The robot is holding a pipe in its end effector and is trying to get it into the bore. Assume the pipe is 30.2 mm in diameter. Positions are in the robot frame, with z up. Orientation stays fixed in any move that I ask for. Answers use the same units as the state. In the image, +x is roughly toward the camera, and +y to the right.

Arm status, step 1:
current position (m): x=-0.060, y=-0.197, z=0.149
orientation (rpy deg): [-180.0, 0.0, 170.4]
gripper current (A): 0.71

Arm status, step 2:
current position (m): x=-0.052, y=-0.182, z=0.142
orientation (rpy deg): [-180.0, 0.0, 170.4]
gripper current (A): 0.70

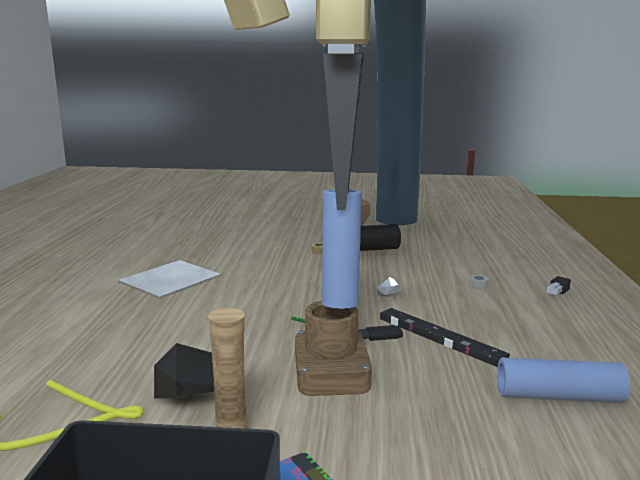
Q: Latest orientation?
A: [-180.0, 0.0, 170.4]

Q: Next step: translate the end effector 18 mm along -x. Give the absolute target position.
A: x=-0.070, y=-0.182, z=0.142
